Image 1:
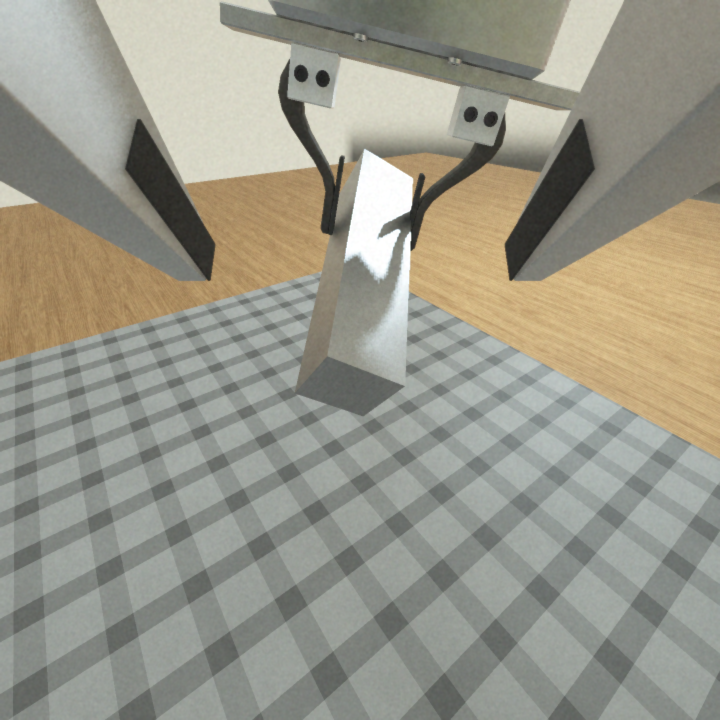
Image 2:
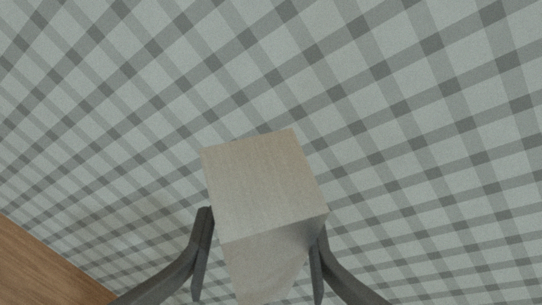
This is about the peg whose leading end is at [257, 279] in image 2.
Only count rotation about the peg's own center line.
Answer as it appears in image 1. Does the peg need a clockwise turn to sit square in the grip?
No

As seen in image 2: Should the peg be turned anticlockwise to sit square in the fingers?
No

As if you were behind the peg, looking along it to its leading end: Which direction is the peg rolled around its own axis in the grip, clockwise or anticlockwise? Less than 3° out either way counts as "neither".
Anticlockwise

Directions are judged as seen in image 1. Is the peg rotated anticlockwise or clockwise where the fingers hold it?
Clockwise
